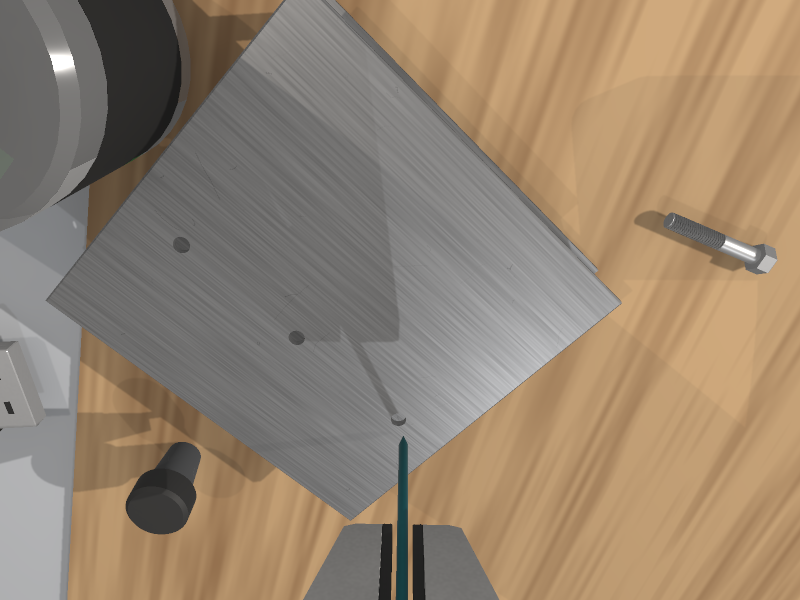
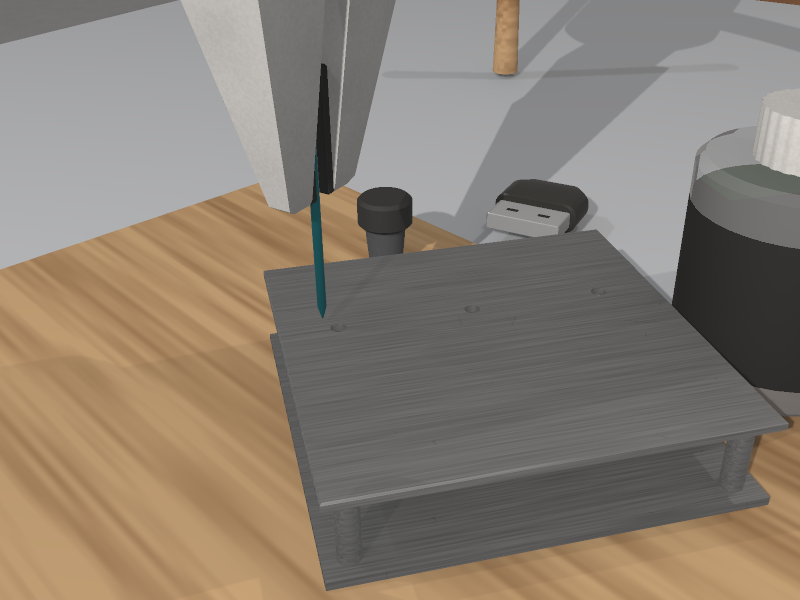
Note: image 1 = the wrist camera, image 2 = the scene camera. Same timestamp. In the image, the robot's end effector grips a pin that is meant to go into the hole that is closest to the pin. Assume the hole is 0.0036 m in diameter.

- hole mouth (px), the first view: (398, 419)
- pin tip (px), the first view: (403, 436)
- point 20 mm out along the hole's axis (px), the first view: (397, 476)
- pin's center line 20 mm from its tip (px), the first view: (402, 496)
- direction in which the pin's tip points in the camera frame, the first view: [0.02, -0.43, 0.90]
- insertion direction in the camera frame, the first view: [0.02, -0.43, 0.90]
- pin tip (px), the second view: (322, 318)
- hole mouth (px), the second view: (338, 327)
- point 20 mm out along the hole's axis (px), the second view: (333, 248)
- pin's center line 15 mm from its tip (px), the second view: (318, 259)
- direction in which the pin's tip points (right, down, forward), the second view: [0.01, 0.86, 0.50]
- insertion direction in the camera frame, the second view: [0.01, 0.86, 0.50]
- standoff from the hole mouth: 2.0 mm
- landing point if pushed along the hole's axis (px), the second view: (323, 326)
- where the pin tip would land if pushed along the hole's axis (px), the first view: (403, 431)
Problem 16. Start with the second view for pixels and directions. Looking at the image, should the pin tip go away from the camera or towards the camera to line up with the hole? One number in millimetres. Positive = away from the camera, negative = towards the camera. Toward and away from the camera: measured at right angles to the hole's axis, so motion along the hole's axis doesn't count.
-1.1
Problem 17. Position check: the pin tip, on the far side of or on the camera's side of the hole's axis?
far side
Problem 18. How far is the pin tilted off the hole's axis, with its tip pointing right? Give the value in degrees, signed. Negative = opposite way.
0
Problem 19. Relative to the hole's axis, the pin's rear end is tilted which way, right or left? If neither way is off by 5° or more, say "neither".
neither
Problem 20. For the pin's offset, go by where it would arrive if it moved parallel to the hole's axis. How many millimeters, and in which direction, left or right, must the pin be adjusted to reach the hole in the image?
3.4 mm, right
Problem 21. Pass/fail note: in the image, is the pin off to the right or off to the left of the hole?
Off to the left
